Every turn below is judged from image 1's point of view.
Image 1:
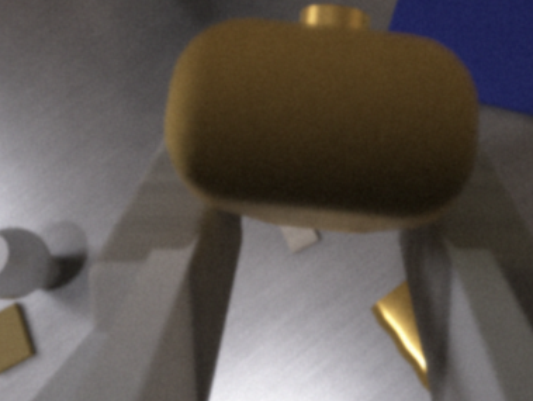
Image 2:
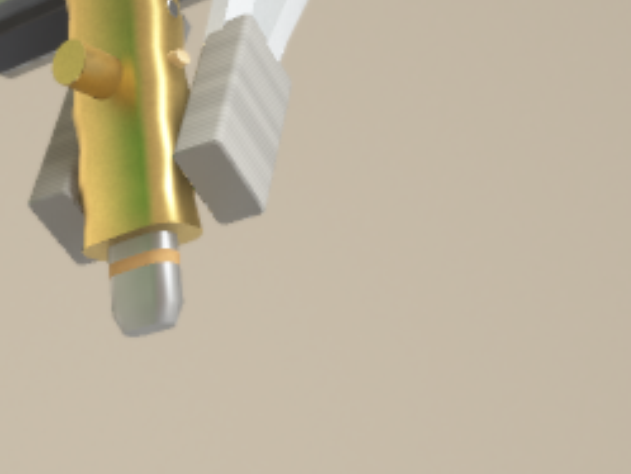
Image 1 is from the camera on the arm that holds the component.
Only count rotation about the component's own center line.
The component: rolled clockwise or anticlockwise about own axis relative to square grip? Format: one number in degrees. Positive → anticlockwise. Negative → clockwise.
-6
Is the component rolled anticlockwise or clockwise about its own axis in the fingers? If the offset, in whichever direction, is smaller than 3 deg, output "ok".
clockwise
